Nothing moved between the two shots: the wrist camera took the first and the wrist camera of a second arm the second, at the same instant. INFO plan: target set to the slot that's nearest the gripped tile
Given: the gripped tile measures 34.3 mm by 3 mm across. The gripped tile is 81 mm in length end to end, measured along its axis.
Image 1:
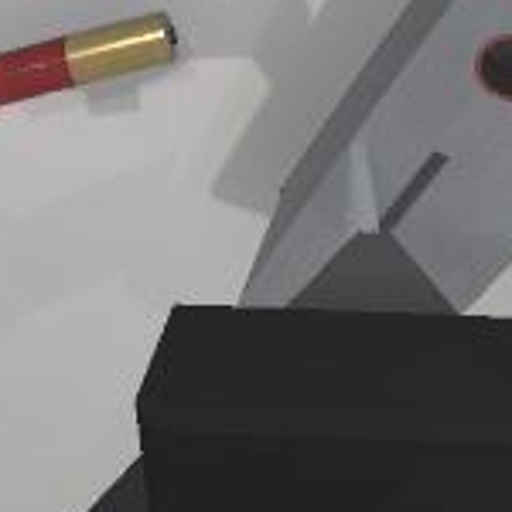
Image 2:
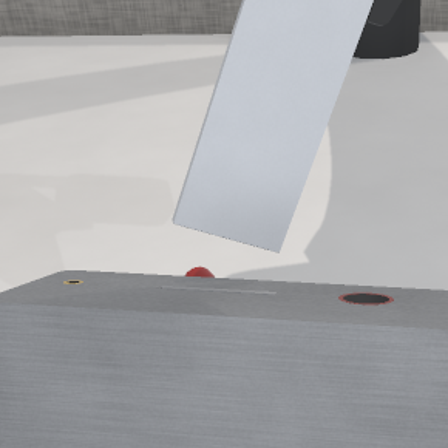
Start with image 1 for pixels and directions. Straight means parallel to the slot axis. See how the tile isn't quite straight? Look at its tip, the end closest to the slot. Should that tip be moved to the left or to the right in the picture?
Right
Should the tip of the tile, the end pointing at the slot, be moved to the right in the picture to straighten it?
Yes
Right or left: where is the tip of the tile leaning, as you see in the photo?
left
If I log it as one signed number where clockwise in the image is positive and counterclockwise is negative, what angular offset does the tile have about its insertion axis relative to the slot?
-30°
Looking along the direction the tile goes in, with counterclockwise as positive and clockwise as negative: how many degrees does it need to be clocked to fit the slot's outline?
-30°
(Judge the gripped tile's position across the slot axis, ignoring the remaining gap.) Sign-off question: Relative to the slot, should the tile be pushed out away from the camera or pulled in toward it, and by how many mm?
Out away from the camera, 3.9 mm
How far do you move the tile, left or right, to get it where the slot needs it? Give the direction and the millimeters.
9.3 mm right
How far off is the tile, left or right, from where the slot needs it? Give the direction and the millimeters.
9.3 mm left
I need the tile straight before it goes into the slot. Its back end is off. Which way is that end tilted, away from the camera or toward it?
Toward the camera.
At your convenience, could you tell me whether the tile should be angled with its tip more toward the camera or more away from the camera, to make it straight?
Toward
